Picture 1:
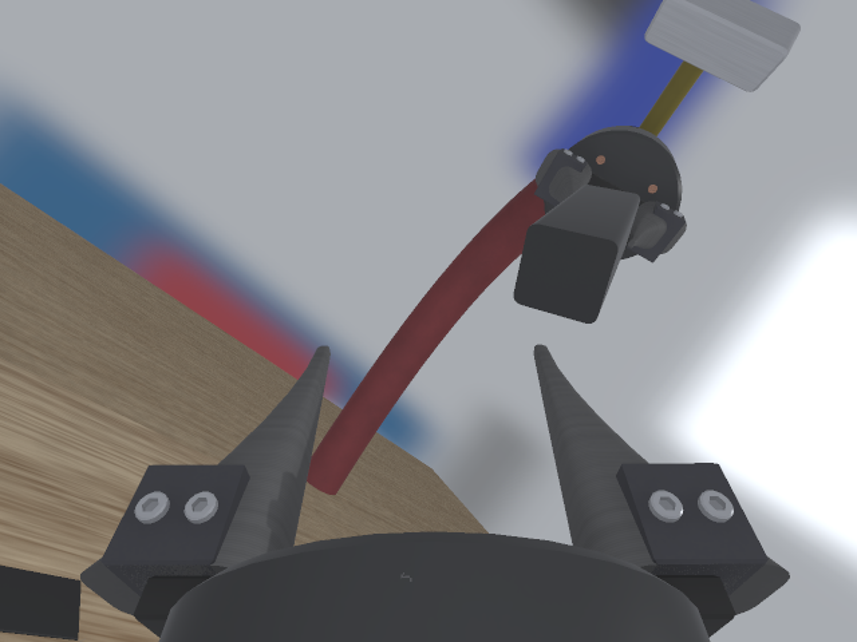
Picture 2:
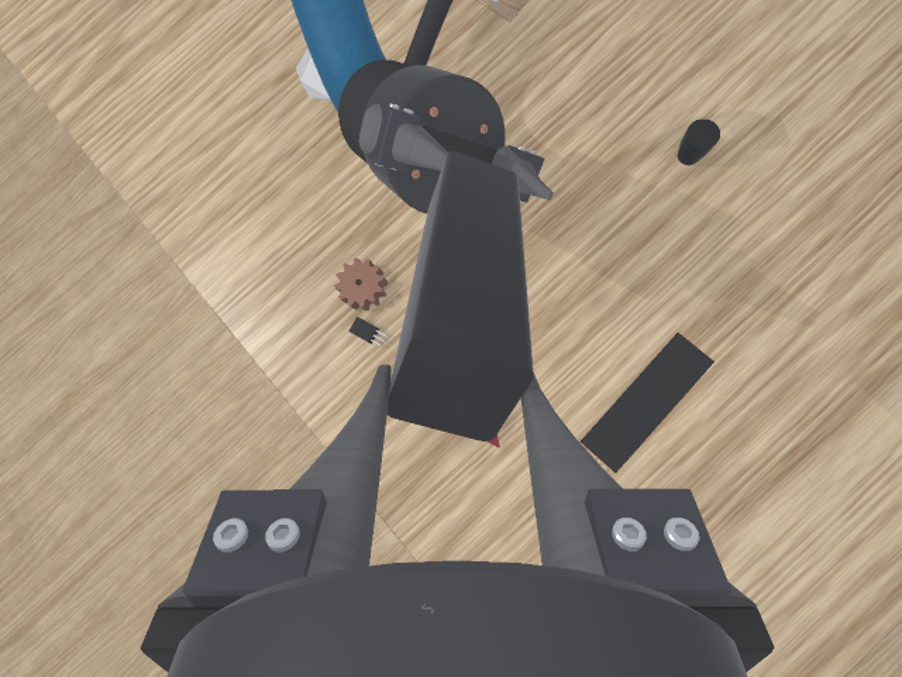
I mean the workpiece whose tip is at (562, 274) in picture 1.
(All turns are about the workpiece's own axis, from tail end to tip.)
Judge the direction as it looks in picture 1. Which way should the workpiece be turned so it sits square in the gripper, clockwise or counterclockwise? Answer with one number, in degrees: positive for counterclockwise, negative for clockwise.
-19
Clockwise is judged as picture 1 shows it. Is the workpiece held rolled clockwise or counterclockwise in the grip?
counterclockwise
